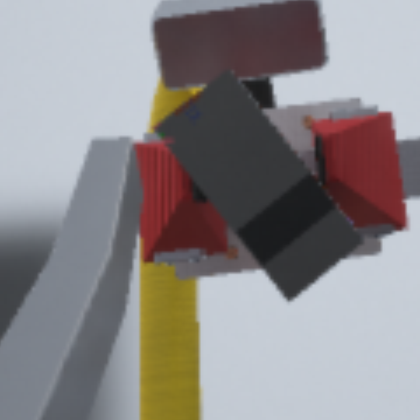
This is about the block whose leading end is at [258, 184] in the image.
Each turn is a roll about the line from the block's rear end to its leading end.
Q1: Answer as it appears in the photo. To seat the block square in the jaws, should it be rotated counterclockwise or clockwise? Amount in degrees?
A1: clockwise, 31°
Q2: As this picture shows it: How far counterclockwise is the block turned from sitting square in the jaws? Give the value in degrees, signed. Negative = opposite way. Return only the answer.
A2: 31
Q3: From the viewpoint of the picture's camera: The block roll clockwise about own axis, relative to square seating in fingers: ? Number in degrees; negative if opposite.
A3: -31
